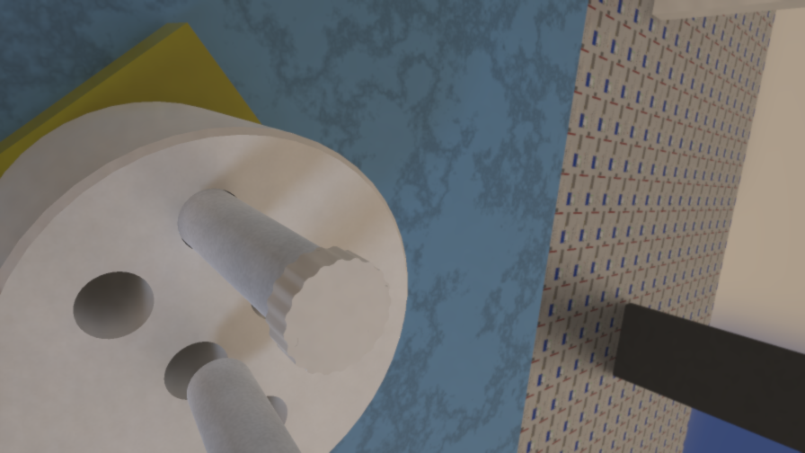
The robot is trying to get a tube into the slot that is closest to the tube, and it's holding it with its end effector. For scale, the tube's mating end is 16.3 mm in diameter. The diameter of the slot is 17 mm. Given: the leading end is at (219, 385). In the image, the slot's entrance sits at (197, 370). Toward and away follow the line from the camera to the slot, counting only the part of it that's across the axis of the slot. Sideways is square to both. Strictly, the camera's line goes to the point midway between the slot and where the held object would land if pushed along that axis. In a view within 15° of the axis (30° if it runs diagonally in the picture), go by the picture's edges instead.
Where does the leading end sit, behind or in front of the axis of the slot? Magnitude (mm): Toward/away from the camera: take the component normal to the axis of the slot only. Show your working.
Leading end at (219, 385), slot at (197, 370)
Gap along the axis ≈ 9.9 mm
Pushed straight in, it lands at (207, 367)
Its miss has a component of 2.8 px away from the viewer
Scale that way ≈ 3.04 px/mm
Offset = 2.8 / 3.04 = 0.9 mm
So: 0.9 mm behind

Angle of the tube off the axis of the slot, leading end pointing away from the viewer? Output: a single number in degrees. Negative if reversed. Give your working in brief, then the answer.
If it were straight, the tube would be seen about 37° from end-on
It's seen about 33° from end-on
Its back end leans 37 - 33 = 4° toward the viewer, so its leading end points away from the viewer
So: 4

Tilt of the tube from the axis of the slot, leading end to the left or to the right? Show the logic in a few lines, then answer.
Leading end at (219, 385)
20 mm back along its center line: (241, 428)
If it were straight, that would be at (250, 428)
The difference has a component of 7.8 px to the left
At about 4.86 px/mm, that's 7.8 / 4.86 = 1.6 mm
Its back end leans asin(1.6 / 20) = 5° that way, so its leading end points to the right
So: Right

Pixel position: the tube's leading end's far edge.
(232, 404)

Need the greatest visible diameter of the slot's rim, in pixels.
70

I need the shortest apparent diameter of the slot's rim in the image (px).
52

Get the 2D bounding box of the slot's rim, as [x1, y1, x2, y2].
[164, 341, 228, 399]

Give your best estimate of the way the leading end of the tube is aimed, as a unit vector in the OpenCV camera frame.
[-0.53, -0.24, 0.81]

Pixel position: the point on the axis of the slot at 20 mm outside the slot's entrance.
(224, 409)

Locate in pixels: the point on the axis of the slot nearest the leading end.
(209, 389)
